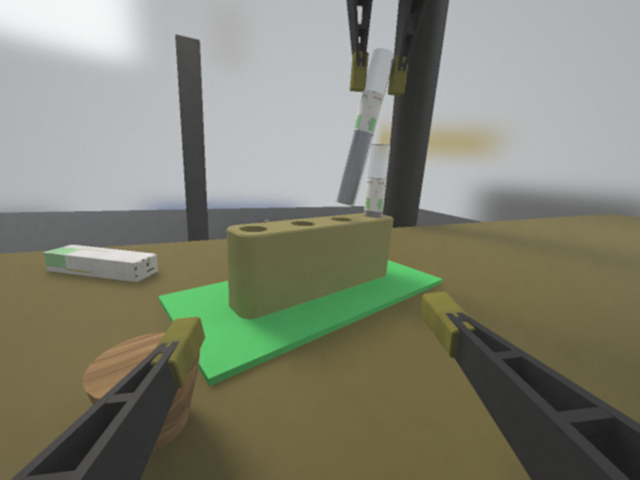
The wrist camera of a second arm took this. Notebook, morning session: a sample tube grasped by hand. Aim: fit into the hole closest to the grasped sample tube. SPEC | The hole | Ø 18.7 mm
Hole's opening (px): [341, 219]
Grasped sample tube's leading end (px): [344, 203]
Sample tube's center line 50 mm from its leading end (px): [360, 143]
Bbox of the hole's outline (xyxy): [330, 217, 352, 221]
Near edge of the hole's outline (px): [341, 221]
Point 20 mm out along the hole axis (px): [343, 195]
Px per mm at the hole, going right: 1.2
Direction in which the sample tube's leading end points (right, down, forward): [-0.24, 0.95, 0.22]
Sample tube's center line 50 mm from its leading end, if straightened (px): [349, 141]
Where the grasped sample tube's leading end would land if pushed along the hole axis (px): [343, 219]
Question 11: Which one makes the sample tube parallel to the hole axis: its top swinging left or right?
Left
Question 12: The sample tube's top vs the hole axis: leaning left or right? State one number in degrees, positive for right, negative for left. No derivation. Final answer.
+10
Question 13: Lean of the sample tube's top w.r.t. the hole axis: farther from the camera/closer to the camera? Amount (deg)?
Farther, 3°
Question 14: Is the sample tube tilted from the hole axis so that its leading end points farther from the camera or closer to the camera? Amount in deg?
Closer, 3°
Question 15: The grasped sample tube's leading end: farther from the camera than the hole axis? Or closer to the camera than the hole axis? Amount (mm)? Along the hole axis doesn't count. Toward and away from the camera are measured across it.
Can't tell exactly from this view: probably between 14 mm closer and 6 mm farther. I'd look again from closer, or from another side.
